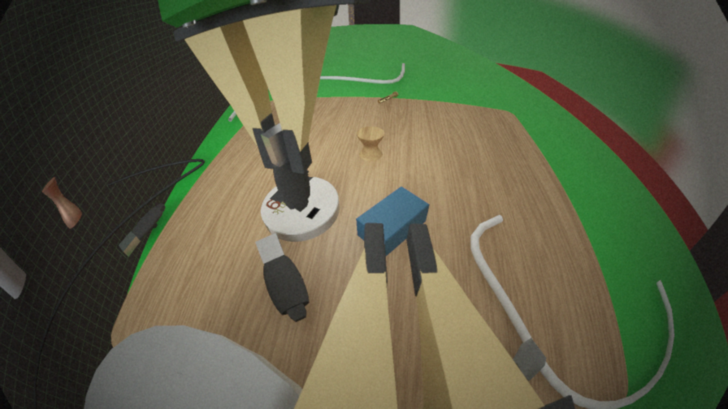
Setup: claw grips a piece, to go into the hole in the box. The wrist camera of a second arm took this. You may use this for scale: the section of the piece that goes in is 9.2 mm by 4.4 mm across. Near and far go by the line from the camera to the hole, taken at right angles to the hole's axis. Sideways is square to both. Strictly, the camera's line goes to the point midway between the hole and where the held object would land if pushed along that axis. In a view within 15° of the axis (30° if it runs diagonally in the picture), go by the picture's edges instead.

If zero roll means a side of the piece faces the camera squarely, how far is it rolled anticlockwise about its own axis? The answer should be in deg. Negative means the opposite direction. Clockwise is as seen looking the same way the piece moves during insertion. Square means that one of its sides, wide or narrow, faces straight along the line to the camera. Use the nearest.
27

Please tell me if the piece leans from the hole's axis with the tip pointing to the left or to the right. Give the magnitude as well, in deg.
Right, 2°

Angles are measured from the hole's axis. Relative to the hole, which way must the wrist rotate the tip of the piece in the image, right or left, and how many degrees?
Left, 2 degrees

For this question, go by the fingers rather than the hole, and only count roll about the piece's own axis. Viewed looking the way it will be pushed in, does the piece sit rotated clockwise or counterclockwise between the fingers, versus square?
clockwise

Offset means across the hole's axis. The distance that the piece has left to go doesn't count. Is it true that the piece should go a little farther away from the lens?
Yes

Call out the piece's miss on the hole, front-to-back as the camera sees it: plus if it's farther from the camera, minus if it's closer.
-4.6 mm

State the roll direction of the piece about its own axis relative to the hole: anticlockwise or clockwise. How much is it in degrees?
Clockwise, 12°
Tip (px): (302, 208)
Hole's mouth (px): (313, 213)
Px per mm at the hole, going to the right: 1.5
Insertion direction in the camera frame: [0.03, 0.69, 0.72]
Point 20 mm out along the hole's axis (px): (307, 190)
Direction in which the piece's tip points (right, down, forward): [0.06, 0.67, 0.74]
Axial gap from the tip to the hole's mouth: 11.4 mm
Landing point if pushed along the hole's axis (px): (306, 220)
